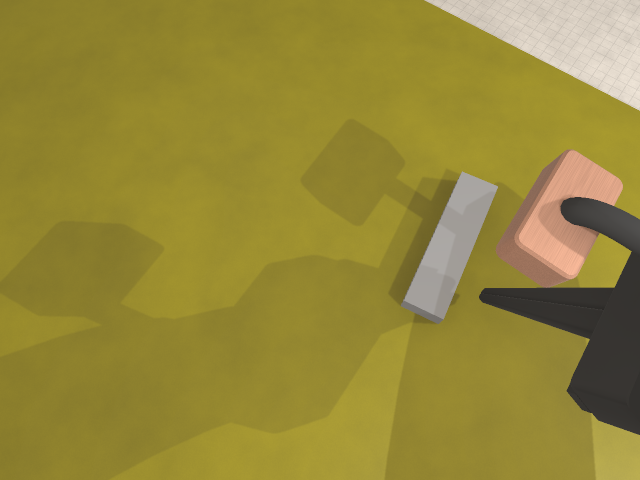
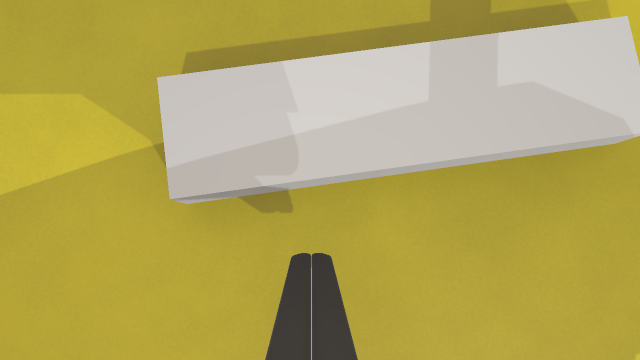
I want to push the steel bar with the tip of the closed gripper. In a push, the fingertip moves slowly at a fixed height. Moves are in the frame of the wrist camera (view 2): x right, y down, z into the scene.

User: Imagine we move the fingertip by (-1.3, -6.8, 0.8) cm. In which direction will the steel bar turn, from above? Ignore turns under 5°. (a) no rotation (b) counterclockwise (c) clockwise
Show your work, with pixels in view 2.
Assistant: The push goes from (311, 261) to (264, 10).
In view 2, it goes mostly up.
The center of mass is at (400, 112). Projected to the push's height, it's at (403, 109).
The push's line passes left of the center of mass.
Pushing up, left of the center of mass, turns it clockwise.
Answer: c

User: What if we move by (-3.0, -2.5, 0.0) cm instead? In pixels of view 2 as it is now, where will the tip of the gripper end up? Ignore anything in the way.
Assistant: (196, 164)
